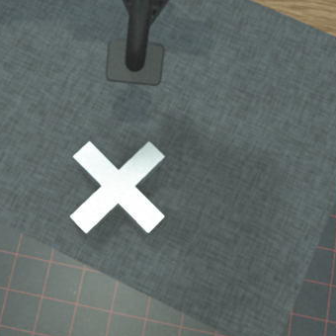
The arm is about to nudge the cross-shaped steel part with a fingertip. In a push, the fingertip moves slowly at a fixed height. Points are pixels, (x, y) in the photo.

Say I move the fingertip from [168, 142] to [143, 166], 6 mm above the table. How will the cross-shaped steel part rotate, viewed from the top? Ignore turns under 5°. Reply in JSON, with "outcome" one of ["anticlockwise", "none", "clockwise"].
{"outcome": "none"}
